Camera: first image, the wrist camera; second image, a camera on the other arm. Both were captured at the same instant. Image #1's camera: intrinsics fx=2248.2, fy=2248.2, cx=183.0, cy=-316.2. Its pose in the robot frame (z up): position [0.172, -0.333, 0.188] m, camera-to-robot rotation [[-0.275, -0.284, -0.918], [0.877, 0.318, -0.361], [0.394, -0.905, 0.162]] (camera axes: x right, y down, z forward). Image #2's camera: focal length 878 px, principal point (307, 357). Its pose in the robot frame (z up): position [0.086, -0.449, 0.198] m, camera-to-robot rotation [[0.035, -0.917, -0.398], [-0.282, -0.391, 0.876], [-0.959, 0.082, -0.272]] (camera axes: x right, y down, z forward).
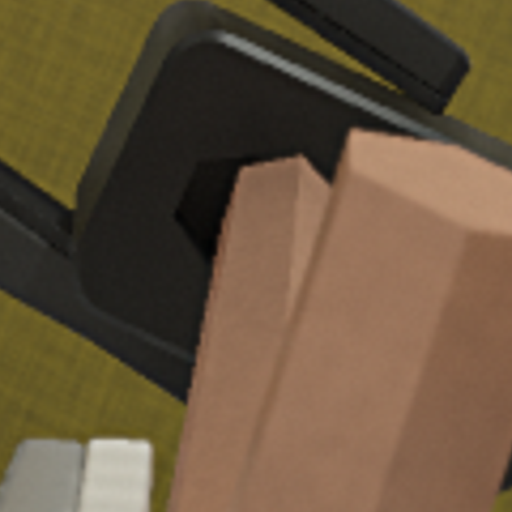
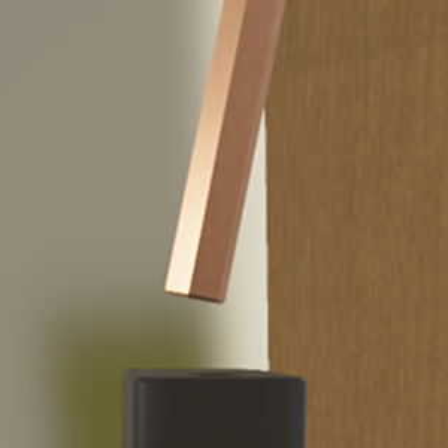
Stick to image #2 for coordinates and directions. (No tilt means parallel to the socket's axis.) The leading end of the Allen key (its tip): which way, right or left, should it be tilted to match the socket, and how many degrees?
Right, 11°

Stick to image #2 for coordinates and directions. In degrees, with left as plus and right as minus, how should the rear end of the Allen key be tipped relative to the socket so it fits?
+11°

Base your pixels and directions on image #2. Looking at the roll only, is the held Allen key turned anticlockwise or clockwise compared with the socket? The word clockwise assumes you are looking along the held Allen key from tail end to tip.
Anticlockwise

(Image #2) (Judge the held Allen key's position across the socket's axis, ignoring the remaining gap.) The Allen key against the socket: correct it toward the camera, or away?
toward the camera
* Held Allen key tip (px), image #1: (283, 211)
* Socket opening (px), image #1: (232, 210)
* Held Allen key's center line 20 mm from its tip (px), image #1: (267, 355)
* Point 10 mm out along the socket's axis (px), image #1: (244, 243)
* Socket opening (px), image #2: (216, 374)
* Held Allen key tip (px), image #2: (195, 299)
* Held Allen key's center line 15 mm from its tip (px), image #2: (223, 159)
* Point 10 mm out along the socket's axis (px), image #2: (217, 279)
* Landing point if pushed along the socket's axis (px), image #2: (194, 374)
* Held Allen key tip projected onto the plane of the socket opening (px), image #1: (271, 187)

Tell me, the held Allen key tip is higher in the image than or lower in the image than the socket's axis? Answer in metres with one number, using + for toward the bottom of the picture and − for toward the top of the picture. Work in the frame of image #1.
-0.0013
